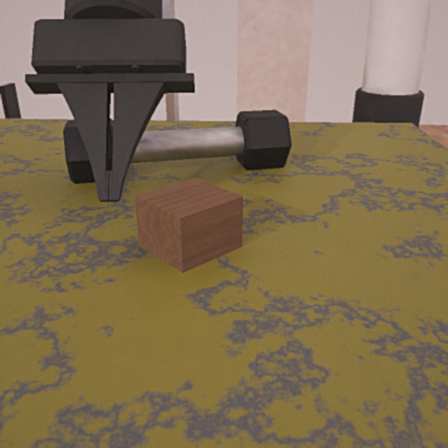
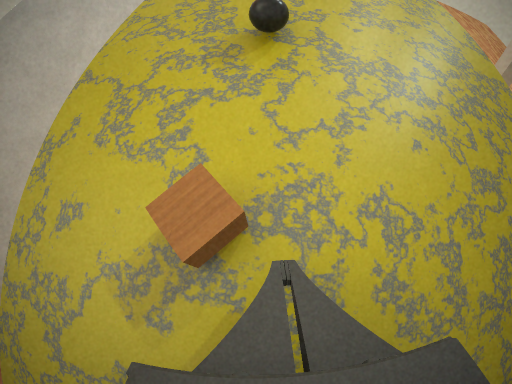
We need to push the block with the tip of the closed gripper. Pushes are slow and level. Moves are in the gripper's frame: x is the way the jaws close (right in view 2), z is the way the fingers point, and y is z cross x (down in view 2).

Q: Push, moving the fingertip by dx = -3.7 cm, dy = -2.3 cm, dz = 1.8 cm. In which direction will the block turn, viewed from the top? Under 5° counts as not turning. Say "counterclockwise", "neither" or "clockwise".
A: counterclockwise
